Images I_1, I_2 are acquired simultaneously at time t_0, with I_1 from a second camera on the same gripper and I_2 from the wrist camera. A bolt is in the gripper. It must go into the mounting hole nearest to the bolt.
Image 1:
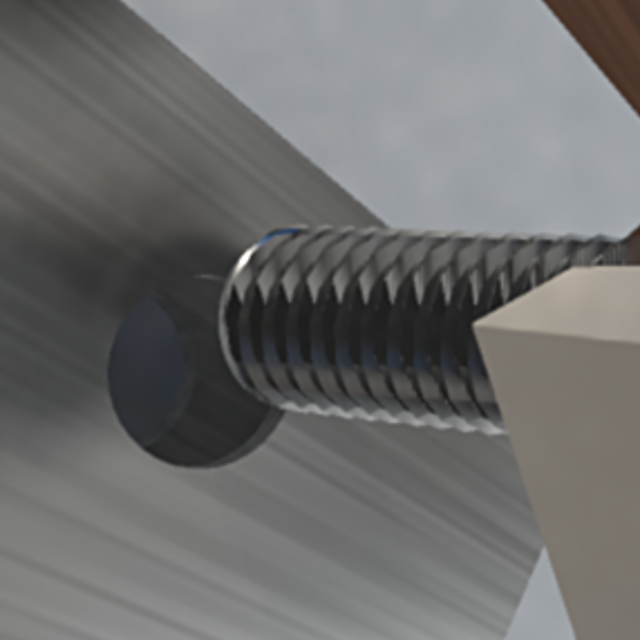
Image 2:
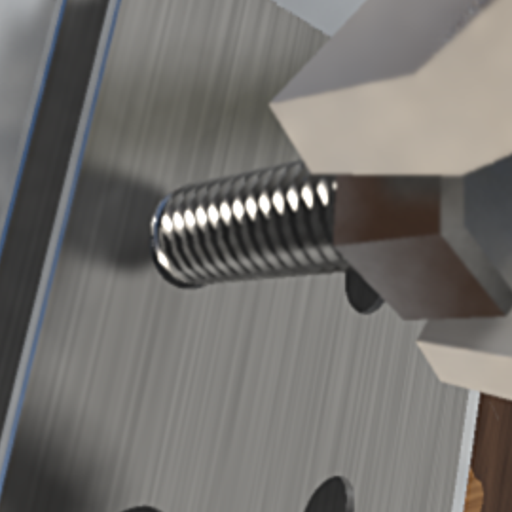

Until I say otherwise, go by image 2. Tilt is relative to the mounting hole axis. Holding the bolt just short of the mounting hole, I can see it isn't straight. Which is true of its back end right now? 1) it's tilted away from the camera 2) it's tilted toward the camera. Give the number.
2

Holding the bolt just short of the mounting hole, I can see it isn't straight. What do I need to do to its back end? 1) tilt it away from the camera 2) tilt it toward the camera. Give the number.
1

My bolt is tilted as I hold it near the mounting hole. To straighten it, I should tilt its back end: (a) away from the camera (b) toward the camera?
a

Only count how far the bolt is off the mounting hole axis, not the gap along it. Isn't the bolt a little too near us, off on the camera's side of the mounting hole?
Yes

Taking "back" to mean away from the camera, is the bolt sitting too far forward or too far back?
too far forward

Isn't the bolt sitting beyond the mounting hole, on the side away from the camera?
No

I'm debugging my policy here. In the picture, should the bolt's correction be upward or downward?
Downward

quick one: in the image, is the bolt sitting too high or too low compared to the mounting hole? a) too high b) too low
a

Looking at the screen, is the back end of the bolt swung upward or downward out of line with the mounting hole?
upward
